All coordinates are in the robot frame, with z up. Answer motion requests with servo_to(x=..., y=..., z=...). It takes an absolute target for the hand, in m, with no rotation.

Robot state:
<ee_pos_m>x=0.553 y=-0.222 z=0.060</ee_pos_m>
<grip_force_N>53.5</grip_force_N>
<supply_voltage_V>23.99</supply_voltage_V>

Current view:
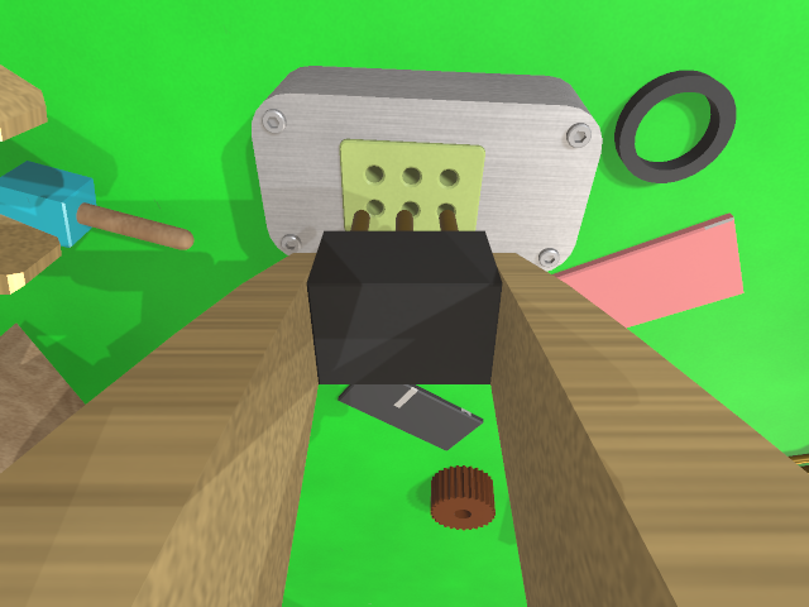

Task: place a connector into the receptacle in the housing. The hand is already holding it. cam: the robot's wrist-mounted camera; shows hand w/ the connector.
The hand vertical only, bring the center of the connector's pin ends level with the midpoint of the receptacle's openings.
servo_to(x=0.553, y=-0.222, z=0.042)
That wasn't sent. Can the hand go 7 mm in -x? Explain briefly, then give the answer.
Now at x=0.553 y=-0.222 z=0.060
Move by x=-0.007 y=0.000 z=0.000
x: 0.553 - 0.007 = 0.546
y: -0.222 + 0.000 = -0.222
z: 0.060 + 0.000 = 0.060
Final answer: servo_to(x=0.546, y=-0.222, z=0.060)
